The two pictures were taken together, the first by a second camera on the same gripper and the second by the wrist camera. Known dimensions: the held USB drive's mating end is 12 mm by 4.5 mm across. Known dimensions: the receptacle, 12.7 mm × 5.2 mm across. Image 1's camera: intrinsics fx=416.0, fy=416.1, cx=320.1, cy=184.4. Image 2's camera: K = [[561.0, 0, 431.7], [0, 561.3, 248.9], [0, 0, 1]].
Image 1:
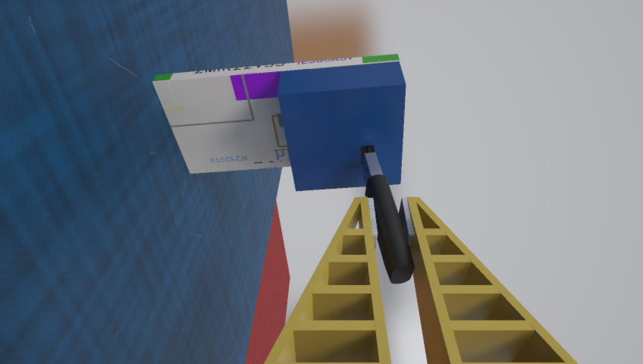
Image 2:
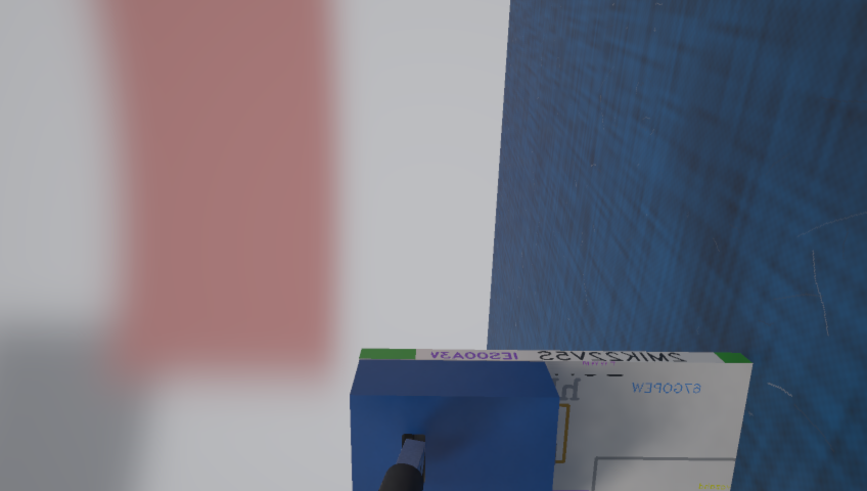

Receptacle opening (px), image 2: (413, 459)
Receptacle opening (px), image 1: (367, 158)
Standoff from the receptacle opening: 2.5 mm
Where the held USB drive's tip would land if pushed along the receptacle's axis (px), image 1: (367, 158)
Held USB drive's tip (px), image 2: (413, 465)

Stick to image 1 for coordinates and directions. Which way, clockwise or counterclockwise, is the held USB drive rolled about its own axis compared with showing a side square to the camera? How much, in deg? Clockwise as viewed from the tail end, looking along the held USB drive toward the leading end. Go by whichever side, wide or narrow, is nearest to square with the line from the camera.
Clockwise, 16.8°

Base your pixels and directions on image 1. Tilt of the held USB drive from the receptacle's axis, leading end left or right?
Left

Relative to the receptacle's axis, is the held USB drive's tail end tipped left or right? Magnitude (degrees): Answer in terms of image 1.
Right, 7.3°
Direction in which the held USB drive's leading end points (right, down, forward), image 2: [0.14, -0.12, 0.98]

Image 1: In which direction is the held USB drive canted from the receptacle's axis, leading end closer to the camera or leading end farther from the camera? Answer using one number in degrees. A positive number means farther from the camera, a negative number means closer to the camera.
-8.7

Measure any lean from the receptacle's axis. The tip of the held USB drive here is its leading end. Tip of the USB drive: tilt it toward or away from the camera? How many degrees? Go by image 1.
Away, 8.7°
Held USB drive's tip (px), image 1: (368, 162)
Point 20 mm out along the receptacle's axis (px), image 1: (372, 193)

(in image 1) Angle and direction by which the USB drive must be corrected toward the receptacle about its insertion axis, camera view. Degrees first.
5.3° counterclockwise

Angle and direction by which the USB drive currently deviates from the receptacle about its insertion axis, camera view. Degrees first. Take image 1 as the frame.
5.3° clockwise
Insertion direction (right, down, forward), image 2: [0.00, -0.26, 0.96]
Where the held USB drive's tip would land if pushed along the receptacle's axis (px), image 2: (413, 458)

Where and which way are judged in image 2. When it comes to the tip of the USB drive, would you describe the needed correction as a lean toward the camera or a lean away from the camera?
Toward

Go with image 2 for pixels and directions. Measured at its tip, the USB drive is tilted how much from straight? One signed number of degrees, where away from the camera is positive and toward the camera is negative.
+7.7°
